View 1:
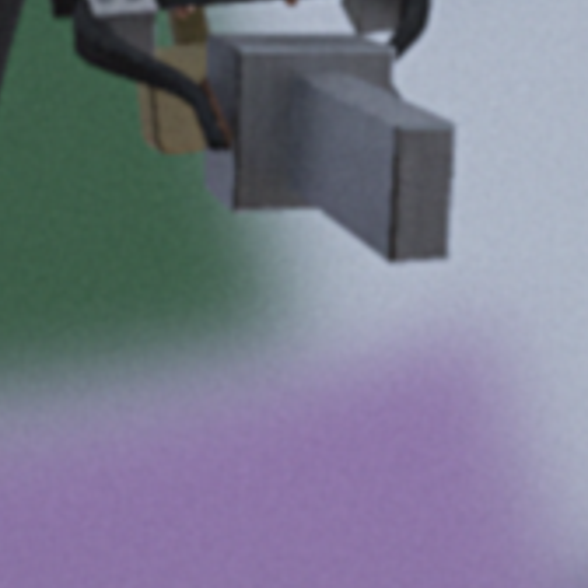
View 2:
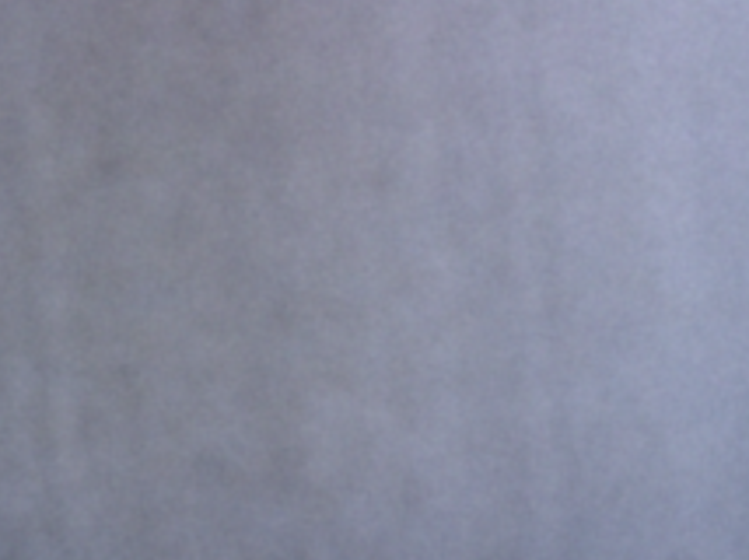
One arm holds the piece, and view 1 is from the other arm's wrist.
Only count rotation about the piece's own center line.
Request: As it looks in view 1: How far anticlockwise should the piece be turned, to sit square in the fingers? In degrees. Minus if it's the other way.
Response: 6

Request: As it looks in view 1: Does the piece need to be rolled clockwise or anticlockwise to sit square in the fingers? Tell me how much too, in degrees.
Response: anticlockwise, 6°

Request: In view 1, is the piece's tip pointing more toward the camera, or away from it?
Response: toward

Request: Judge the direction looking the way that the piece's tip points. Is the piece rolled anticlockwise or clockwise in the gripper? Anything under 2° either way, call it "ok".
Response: anticlockwise

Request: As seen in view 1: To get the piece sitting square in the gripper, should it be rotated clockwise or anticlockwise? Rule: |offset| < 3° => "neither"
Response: anticlockwise
